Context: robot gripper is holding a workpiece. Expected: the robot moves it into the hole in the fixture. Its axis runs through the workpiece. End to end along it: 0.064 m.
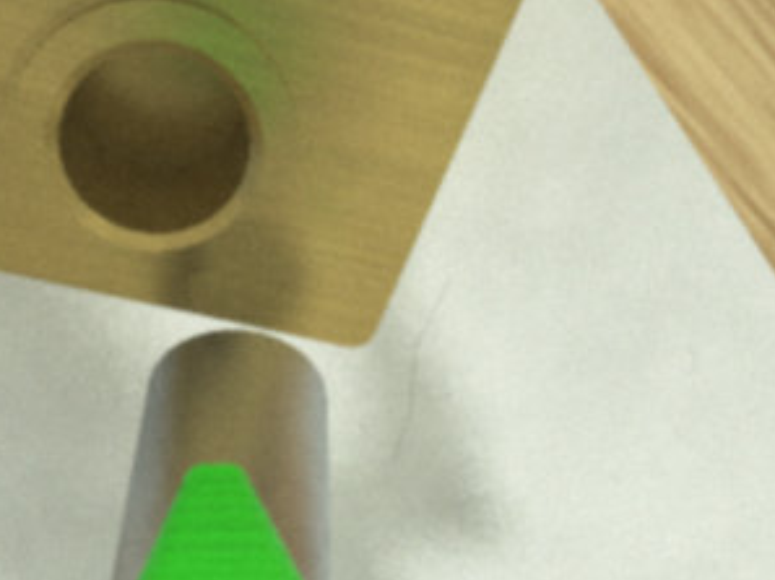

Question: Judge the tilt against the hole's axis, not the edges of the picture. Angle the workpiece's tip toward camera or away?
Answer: away
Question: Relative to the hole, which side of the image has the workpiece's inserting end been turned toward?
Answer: Right
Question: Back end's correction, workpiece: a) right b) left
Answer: a
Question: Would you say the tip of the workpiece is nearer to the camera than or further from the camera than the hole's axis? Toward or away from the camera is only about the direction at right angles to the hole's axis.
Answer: further
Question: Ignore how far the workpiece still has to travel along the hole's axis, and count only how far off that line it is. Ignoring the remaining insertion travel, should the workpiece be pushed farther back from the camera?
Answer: No.
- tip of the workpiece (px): x=236, y=400
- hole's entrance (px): x=153, y=152
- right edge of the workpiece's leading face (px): x=326, y=406
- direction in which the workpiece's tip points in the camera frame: [0.09, -0.69, 0.72]
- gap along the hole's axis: 0.0165 m
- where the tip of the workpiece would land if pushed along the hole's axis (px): x=234, y=342
